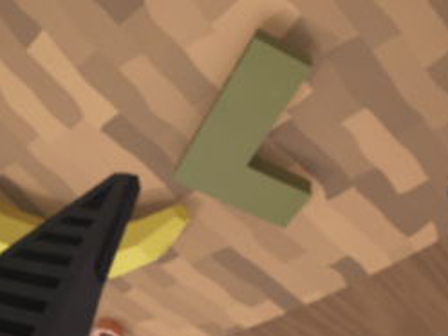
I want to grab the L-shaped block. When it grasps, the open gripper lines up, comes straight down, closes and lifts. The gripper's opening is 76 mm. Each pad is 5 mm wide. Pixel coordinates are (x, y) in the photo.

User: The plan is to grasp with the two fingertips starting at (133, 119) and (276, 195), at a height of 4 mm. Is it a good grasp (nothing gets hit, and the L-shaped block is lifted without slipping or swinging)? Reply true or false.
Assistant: false
